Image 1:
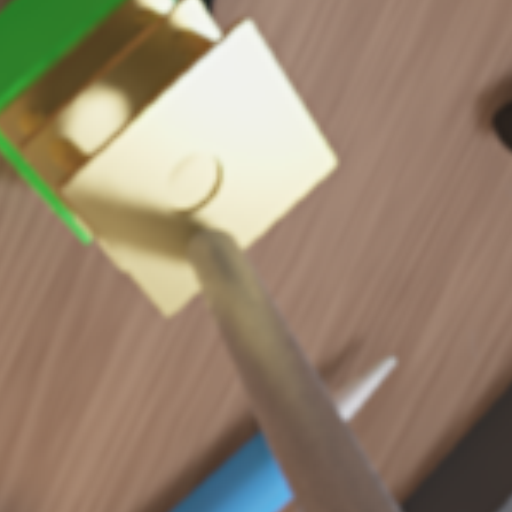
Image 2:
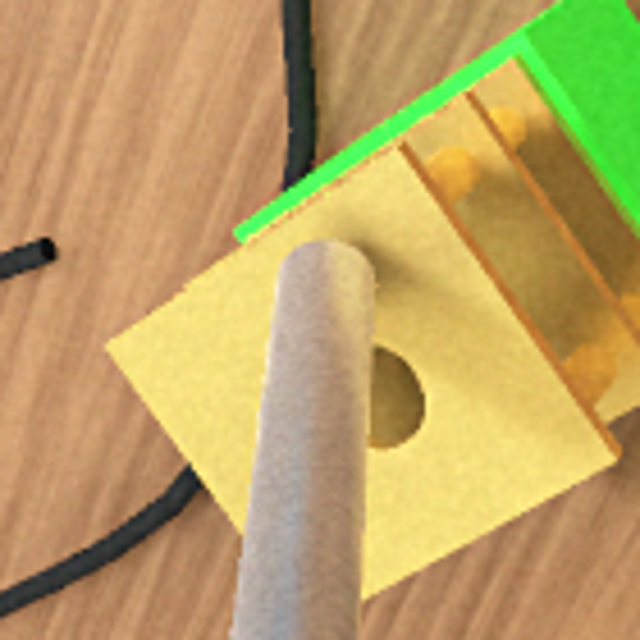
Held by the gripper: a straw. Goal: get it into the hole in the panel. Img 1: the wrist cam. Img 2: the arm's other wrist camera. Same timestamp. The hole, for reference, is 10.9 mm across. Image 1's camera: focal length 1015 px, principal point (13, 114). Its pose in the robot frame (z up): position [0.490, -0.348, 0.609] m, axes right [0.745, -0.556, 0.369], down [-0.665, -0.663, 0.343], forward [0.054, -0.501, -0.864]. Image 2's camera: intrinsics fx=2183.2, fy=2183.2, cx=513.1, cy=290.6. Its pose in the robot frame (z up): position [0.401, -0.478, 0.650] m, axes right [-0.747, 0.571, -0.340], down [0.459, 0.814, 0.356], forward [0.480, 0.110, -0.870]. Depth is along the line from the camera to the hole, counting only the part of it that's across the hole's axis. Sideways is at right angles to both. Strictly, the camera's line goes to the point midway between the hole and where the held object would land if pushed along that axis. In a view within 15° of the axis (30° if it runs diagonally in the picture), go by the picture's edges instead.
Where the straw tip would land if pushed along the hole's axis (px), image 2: (338, 272)
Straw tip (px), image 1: (213, 252)
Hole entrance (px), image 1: (195, 182)
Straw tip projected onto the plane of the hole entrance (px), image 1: (204, 245)
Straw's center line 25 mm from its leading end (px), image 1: (247, 317)
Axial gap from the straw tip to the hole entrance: 3 mm
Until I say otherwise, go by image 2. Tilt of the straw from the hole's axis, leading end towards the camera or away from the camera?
Away
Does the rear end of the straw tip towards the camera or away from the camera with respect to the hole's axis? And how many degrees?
10° towards
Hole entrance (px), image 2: (371, 396)
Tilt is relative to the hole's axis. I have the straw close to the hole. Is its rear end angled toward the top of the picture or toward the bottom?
Bottom
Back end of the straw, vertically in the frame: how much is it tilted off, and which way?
21°, down
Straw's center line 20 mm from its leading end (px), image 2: (315, 403)
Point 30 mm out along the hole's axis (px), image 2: (224, 543)
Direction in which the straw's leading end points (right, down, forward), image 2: [-0.03, -0.50, 0.87]
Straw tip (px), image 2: (326, 283)
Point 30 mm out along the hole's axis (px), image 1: (308, 270)
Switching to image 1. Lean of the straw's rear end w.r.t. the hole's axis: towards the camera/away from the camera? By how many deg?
21° towards
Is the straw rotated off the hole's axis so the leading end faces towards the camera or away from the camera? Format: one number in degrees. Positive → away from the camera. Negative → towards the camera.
21
